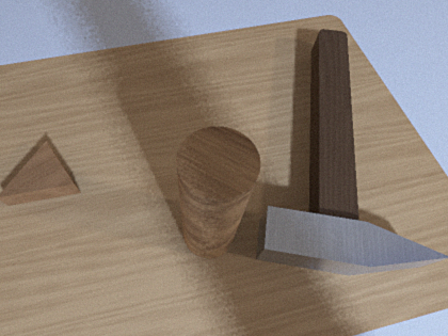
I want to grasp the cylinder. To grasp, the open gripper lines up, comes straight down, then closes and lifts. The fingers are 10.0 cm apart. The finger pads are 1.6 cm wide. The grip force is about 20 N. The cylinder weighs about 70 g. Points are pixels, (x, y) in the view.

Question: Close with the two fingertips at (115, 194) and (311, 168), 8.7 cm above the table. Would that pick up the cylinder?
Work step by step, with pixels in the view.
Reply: Way in: clear.
The fingers overlap it by 2.0 cm from their tips.
Width at the pads: 3.6 cm
Once gripped, the pads press on it head-on.
Weight: about 70 g
Center of mass: (212, 206), 0.0 cm horizontally from the middle of where it's gripped
The pads can hold that.
Answer: Yes.
